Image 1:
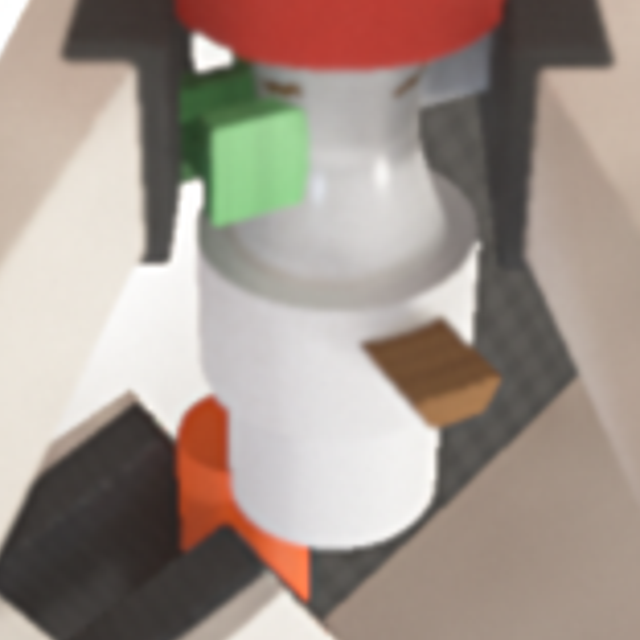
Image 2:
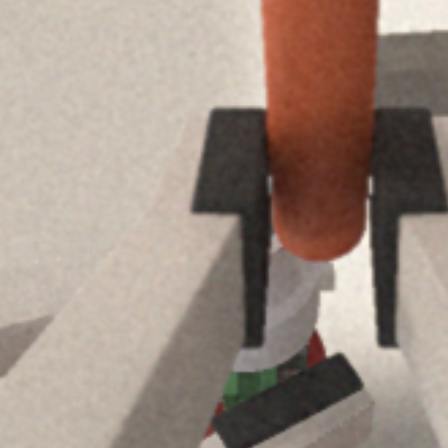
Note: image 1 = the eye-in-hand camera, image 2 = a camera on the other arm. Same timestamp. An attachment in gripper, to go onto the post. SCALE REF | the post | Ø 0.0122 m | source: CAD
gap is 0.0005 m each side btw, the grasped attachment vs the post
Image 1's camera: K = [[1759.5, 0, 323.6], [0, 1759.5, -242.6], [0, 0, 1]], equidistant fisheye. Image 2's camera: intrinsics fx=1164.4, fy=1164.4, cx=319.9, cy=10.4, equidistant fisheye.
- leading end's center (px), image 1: x=332, y=479
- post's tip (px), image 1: x=242, y=430
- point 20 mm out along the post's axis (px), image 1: x=238, y=259
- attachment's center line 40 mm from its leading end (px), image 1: x=337, y=97
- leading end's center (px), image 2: x=235, y=208
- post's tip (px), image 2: x=320, y=221
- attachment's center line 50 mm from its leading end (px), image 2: x=253, y=364
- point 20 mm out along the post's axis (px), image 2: x=320, y=293
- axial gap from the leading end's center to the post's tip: 1.7 mm
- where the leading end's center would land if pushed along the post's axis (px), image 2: x=234, y=201
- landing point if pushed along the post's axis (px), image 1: x=332, y=492

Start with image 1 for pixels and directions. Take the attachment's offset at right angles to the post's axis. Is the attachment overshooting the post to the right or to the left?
right

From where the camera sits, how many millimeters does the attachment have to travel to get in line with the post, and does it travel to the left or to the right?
8.0 mm, to the left

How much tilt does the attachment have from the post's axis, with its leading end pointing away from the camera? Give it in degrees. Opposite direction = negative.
0.0

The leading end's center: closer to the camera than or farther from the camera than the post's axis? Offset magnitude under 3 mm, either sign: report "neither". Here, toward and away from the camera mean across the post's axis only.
closer
